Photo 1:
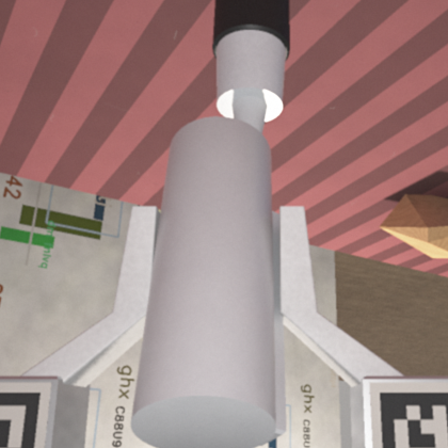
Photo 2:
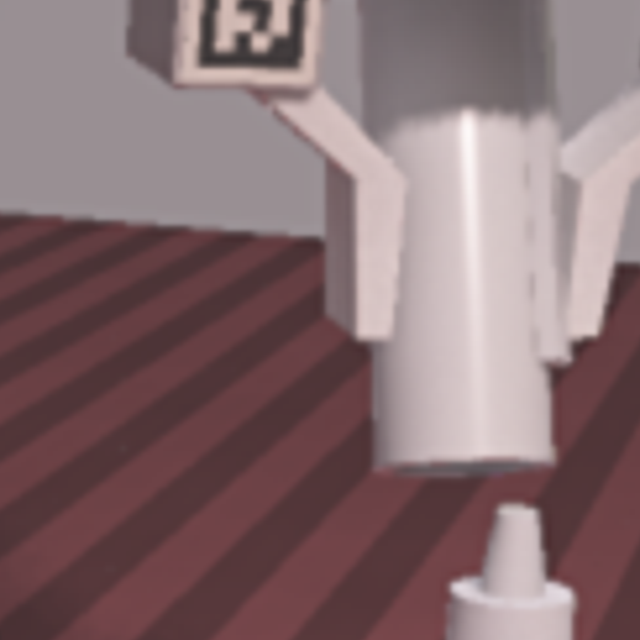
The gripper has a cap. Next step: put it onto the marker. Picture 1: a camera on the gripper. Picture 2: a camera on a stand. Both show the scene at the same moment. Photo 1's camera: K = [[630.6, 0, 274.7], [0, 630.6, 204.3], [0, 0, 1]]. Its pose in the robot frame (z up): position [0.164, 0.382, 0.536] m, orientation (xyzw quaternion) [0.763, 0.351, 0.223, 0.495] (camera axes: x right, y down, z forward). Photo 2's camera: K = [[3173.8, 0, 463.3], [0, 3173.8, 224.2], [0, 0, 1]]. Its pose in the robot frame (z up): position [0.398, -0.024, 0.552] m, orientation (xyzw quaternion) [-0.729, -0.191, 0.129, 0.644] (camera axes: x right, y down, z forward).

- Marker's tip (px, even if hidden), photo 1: [248, 144]
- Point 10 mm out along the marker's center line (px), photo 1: [247, 187]
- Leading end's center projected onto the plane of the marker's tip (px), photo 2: [462, 506]
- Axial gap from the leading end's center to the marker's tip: 4.4 mm
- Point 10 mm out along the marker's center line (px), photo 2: [522, 426]
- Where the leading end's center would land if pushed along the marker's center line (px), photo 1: [221, 135]
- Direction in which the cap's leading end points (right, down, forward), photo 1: [-0.02, -0.74, 0.68]
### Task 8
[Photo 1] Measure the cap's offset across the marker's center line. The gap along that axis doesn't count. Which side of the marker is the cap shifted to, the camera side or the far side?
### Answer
The camera side, 3.1 mm.
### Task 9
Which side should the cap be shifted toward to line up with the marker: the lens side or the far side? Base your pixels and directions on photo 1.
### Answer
the far side
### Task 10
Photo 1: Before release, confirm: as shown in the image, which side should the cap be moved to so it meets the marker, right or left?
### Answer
Right
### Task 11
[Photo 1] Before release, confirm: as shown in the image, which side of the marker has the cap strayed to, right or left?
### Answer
Left
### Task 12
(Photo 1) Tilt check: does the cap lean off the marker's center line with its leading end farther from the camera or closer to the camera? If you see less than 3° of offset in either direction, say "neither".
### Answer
Farther
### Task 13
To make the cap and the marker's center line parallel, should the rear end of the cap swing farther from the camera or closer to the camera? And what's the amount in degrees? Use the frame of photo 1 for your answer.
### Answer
18° farther
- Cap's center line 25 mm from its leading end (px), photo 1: [214, 252]
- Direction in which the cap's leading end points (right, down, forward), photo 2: [0.04, 0.99, -0.16]
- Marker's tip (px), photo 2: [517, 511]
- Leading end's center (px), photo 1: [220, 154]
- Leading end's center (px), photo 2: [464, 468]
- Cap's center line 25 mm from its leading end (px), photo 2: [455, 255]
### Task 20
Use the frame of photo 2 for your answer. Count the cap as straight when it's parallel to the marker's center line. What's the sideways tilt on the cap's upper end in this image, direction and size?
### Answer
Left, 6°
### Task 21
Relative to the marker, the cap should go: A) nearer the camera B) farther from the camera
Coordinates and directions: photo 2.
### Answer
A
